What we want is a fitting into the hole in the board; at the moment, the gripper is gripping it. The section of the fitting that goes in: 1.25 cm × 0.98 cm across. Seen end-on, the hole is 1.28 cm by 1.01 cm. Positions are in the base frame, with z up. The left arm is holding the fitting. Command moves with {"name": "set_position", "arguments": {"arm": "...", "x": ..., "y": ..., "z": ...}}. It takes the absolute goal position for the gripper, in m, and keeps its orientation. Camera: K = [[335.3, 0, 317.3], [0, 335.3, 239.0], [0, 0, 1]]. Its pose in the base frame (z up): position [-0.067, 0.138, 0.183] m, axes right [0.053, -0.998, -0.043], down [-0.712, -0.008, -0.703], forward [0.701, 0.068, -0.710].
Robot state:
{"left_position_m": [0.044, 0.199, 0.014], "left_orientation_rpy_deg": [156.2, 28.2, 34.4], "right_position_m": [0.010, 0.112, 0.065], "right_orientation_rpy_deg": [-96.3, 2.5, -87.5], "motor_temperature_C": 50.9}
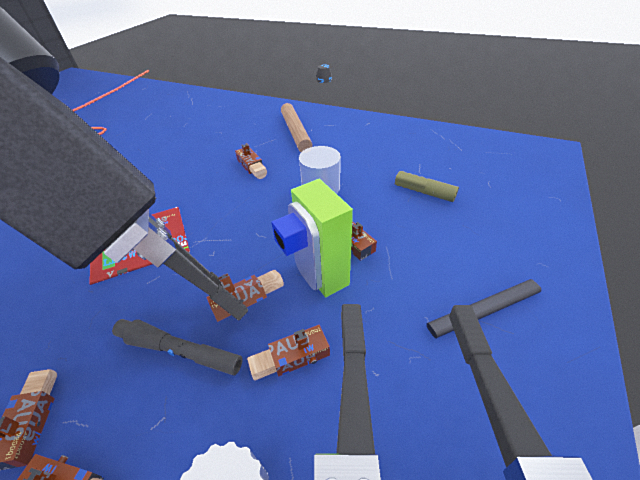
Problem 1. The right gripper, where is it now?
[0.010, 0.112, 0.065]
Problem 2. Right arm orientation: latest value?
[-96.3, 2.5, -87.5]
